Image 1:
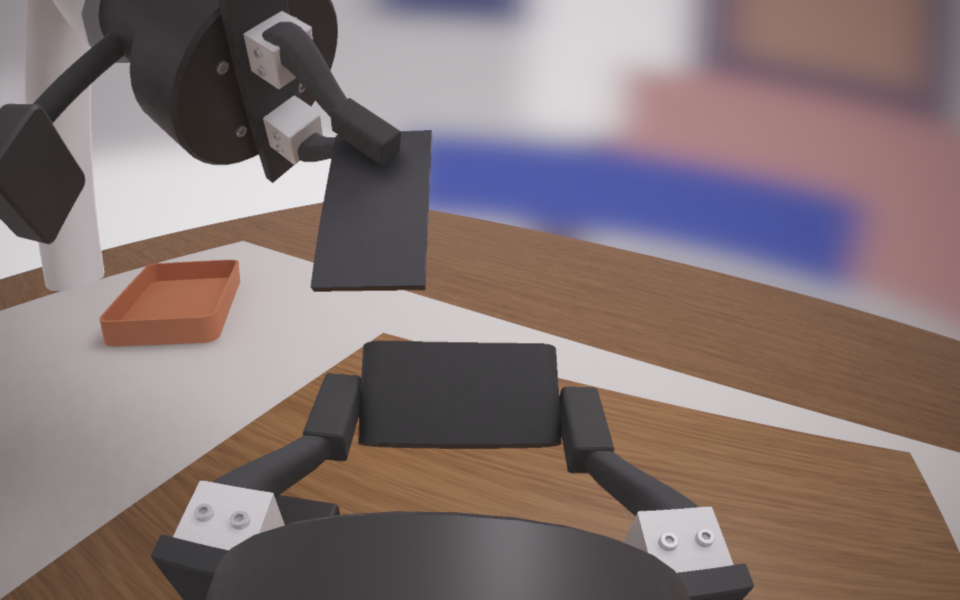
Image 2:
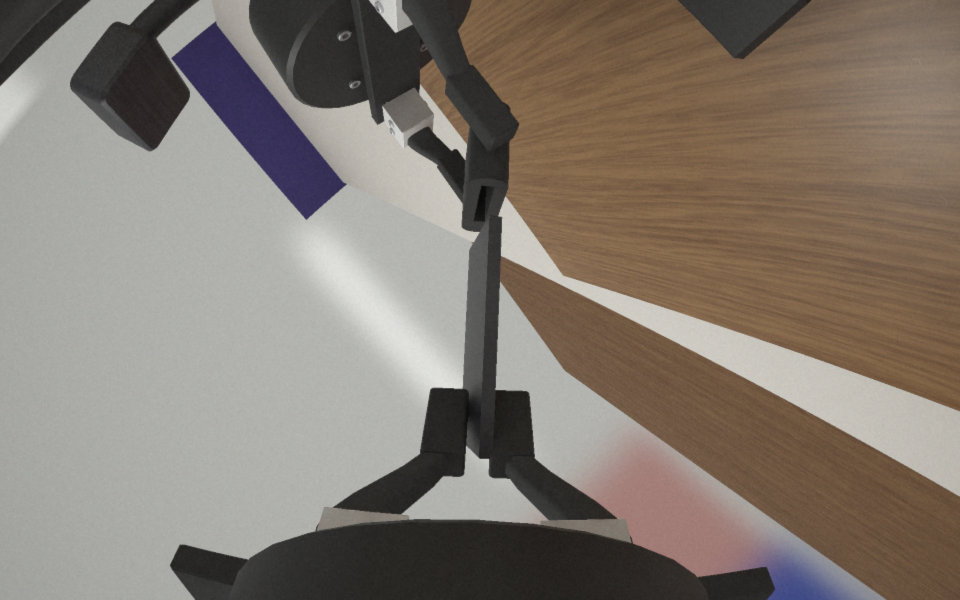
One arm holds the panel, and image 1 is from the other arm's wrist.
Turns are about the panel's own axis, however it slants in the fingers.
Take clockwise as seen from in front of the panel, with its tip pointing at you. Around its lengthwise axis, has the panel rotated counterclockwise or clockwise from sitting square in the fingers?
Counterclockwise
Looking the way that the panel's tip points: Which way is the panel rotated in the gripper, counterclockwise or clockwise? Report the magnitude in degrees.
Clockwise, 10°
